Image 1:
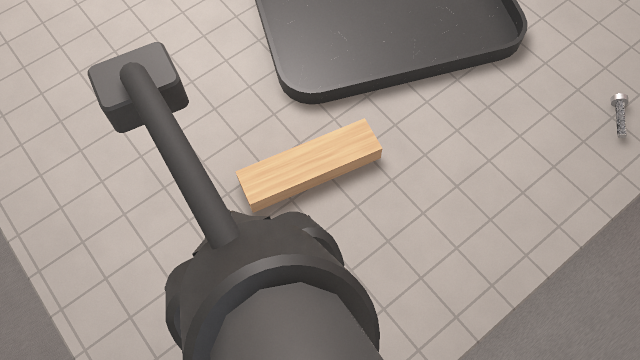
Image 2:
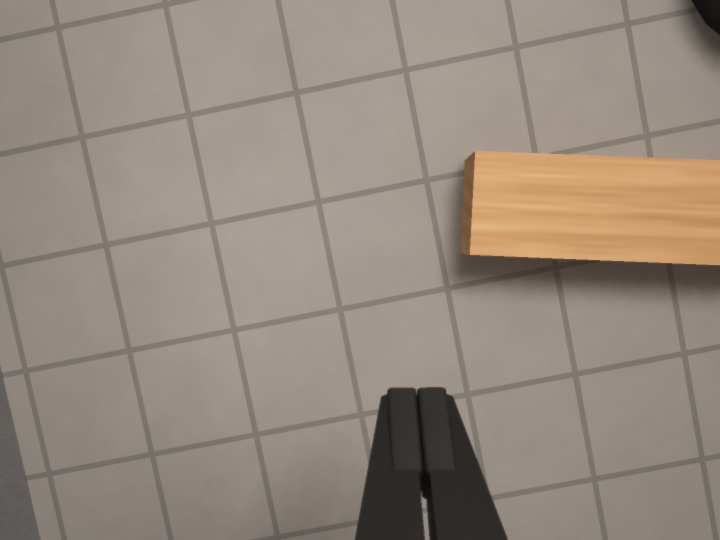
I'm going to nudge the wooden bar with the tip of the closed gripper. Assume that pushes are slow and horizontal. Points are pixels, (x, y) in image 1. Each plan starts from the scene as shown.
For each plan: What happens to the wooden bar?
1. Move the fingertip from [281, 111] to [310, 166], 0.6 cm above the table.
It slides along with almost no turn.
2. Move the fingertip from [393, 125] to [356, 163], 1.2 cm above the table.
It slides, and turns clockwise by about 15° (seen from above).
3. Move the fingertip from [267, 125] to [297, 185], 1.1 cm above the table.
It slides, and turns counterclockwise by about 35° (seen from above).
